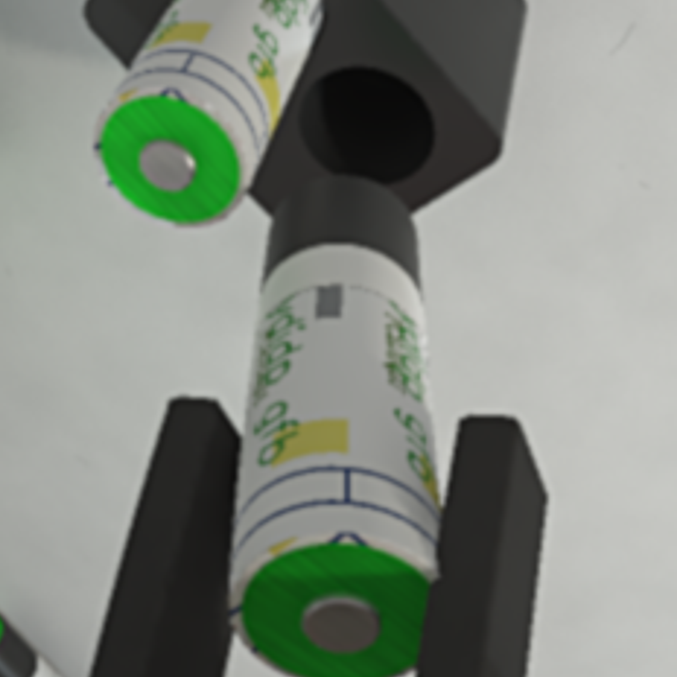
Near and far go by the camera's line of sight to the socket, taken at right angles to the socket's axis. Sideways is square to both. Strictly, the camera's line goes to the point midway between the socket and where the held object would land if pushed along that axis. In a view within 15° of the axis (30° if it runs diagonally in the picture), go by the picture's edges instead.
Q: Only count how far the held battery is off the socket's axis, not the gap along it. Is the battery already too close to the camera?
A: Yes
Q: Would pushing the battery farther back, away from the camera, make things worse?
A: No
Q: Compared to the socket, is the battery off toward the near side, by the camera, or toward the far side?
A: Toward the near side, 2.1 mm.
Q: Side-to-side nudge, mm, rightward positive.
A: -1.9 mm
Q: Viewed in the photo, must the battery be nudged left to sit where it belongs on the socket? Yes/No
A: Yes
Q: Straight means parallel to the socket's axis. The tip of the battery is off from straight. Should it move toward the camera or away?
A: toward
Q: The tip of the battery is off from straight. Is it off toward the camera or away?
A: away
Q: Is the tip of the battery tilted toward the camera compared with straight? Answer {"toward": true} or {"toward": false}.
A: {"toward": false}
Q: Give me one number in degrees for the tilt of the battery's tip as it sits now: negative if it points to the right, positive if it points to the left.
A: +7°
